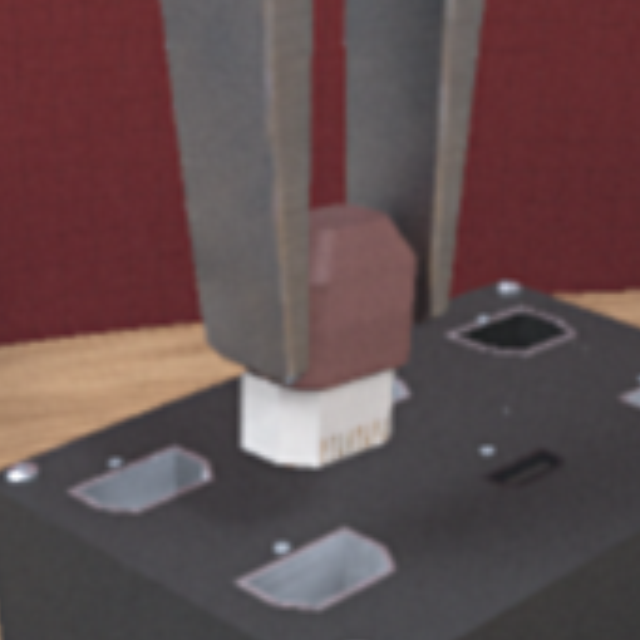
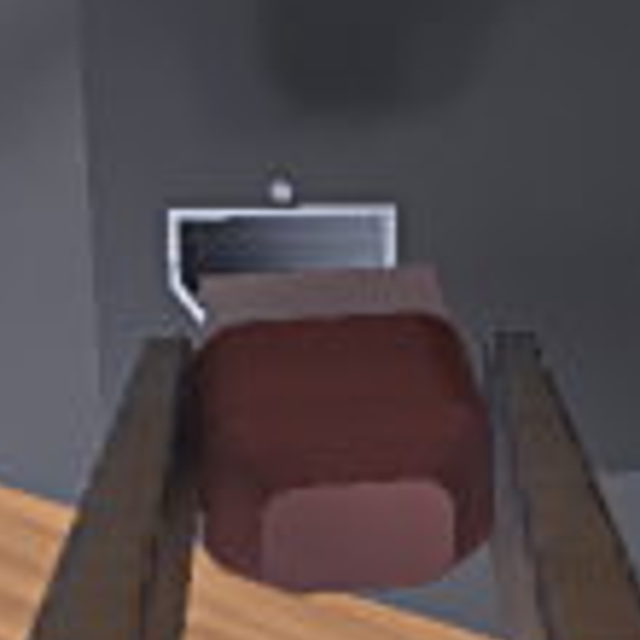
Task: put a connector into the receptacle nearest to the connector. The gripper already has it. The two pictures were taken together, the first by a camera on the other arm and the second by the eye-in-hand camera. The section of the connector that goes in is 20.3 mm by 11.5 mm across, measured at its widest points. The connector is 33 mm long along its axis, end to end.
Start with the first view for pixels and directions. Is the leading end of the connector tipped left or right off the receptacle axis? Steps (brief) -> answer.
Leading end at (323, 441)
30 mm back along its center line: (334, 235)
If it were straight, that would be at (326, 238)
The difference has a component of 7.5 px right
At about 7.67 px/mm, that's 7.5 / 7.67 = 1.0 mm
Its rear end leans asin(1.0 / 30) = 2° that way, so its leading end points left
Answer: left
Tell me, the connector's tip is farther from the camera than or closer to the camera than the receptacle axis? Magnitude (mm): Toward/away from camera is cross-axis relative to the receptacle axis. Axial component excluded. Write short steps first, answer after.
The first view: leading end at (323, 441), receptacle at (324, 571)
The second view: leading end at (317, 327), receptacle at (282, 269)
Let g be the gap along the axis, d the offset away from the first view's camera, and s the offset to the right in the first view
s ≈ -0.3 mm
In the first view it looks 18.2 mm out along the axis: 0.86 g + 0.52 d = 18.2
In the second view it looks 5.2 mm out along the axis: 0.45 g - 0.62 d + 0.64 s = 5.2
Solving: g = 18.4 mm, d = 4.6 mm
Answer: farther, 4.6 mm
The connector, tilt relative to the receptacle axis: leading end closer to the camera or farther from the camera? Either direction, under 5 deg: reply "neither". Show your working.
If it were straight, the connector would be seen about 64° from end-on
It's seen about 67° from end-on
Its rear end leans 67 - 64 = 3° farther from the camera, so its leading end points closer to the camera
Answer: neither
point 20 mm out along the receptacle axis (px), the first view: (325, 446)
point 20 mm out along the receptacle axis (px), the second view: (285, 370)
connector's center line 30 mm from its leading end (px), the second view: (354, 518)
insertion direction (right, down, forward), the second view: [-0.05, -0.36, 0.93]
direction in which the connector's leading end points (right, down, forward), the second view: [-0.11, -0.35, 0.93]
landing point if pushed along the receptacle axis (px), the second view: (312, 238)
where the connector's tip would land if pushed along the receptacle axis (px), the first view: (322, 555)
